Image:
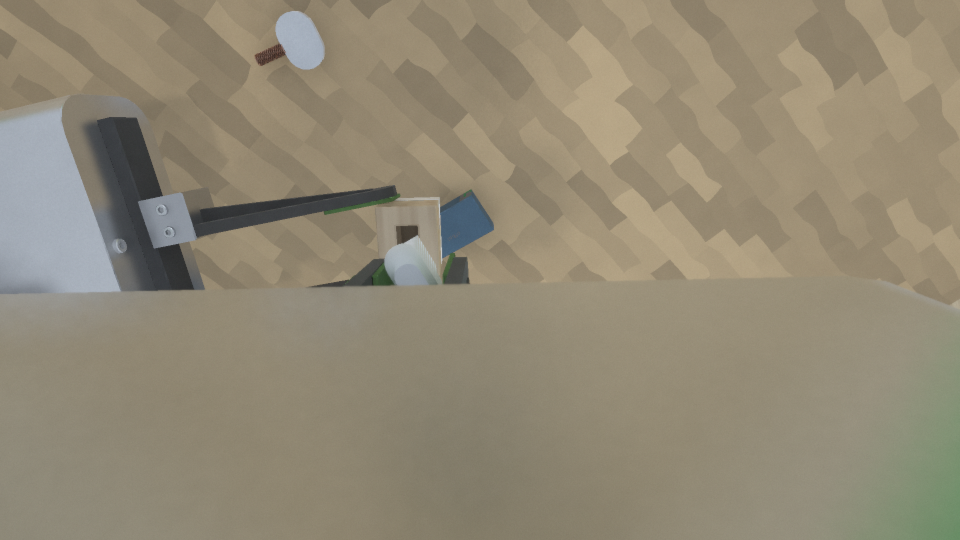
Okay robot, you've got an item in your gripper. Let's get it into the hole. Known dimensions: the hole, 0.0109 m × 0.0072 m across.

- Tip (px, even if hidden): (416, 255)
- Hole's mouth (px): (407, 242)
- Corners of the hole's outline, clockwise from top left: (395, 226), (417, 225), (419, 257), (397, 258)
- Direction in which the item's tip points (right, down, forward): [-0.13, -0.27, 0.95]
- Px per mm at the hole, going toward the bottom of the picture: 2.9
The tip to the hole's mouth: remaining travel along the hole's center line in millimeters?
Hard to tell when looking along the axis: about 10 to 31 mm. A look from the side would help.
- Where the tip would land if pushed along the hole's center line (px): (420, 245)
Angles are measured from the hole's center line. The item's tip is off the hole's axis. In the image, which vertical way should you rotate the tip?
Down
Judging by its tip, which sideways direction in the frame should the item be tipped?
Right
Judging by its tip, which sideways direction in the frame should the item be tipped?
Right
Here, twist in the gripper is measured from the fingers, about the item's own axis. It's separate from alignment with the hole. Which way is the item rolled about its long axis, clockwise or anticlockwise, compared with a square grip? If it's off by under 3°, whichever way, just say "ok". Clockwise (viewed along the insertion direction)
Anticlockwise
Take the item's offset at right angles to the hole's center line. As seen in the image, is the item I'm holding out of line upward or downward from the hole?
downward
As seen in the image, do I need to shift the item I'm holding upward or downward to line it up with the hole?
upward
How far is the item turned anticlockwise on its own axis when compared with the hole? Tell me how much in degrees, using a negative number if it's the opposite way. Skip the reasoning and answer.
28
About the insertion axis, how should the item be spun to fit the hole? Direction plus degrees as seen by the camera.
CW 28°
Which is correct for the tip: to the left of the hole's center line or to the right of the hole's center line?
Right
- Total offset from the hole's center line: 4.4 mm
